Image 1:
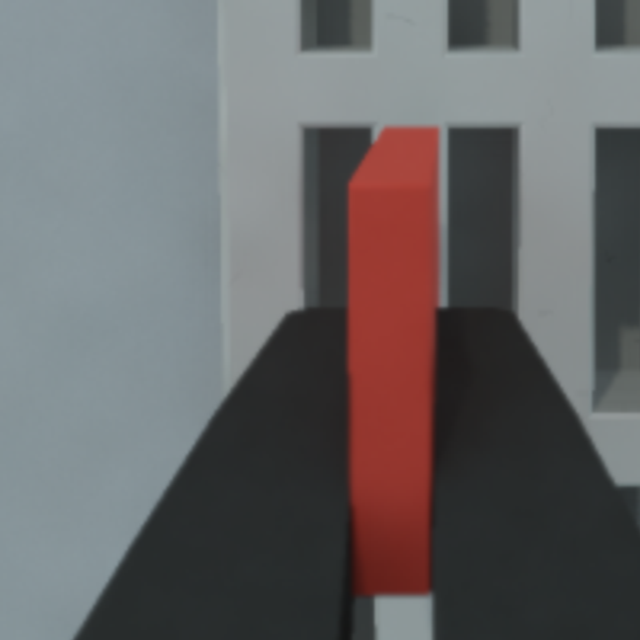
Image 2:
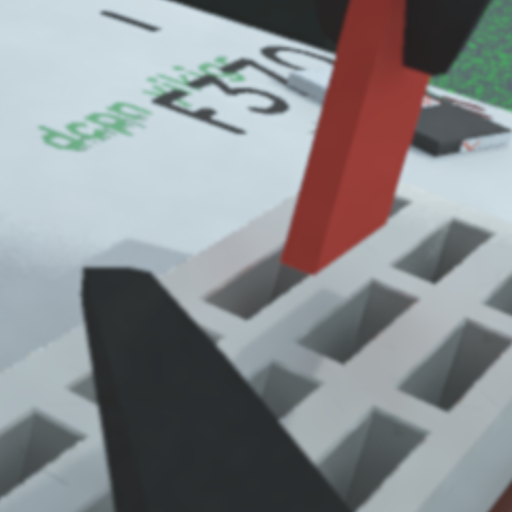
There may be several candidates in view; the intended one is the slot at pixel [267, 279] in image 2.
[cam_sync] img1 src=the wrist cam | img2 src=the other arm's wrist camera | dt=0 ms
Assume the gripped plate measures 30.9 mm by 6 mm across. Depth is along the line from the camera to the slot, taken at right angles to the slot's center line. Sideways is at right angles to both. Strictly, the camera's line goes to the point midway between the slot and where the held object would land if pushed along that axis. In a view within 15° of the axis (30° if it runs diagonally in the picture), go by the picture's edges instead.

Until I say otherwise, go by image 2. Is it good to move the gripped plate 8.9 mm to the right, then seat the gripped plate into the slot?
Not yet. That move goes the wrong way. Move the gripped plate 8.9 mm to the left. Then slide it straight in.
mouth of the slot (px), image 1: (338, 272)
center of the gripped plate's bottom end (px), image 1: (412, 268)
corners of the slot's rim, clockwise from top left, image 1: (301, 127), (372, 127), (374, 414), (303, 414)
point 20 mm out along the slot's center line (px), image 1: (325, 303)
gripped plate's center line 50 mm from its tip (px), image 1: (395, 363)
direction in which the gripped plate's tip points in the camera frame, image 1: [0.01, -0.09, 1.00]
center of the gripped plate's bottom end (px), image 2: (334, 243)
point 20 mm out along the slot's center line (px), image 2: (296, 173)
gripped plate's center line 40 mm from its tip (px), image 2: (400, 15)
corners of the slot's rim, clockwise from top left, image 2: (202, 299), (286, 243), (327, 260), (246, 319)
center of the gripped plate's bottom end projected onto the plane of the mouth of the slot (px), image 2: (319, 295)
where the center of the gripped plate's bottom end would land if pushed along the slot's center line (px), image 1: (414, 254)
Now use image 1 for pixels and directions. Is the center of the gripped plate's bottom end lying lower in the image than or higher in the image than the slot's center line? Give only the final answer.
higher
